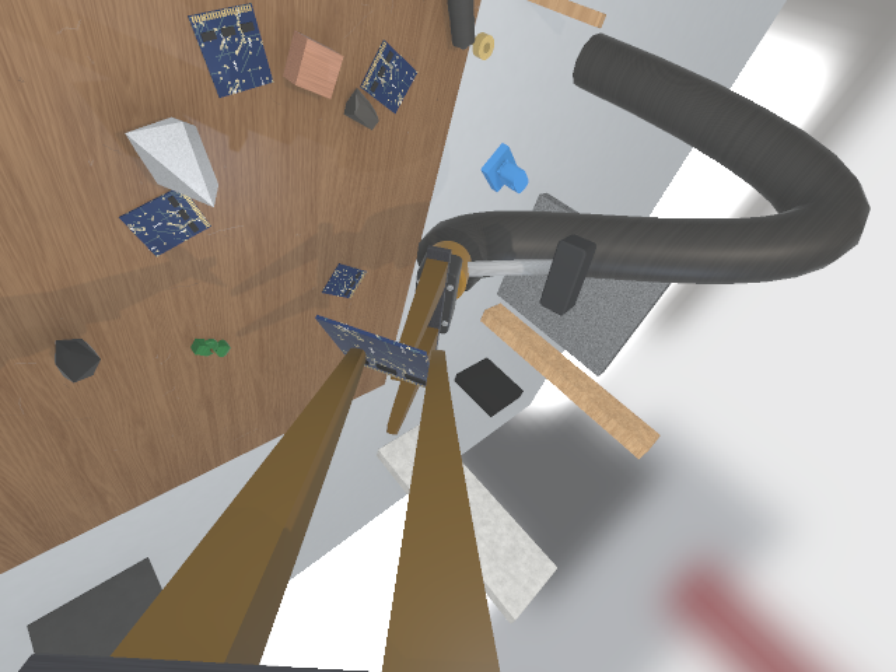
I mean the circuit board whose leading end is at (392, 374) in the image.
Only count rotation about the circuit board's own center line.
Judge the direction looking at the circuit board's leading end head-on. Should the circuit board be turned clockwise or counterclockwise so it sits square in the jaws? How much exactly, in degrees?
clockwise, 18.2°

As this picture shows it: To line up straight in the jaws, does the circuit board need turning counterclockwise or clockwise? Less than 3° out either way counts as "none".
counterclockwise

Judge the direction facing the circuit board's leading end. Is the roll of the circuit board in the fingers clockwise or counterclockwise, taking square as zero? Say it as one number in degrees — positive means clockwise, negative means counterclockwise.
-18.2
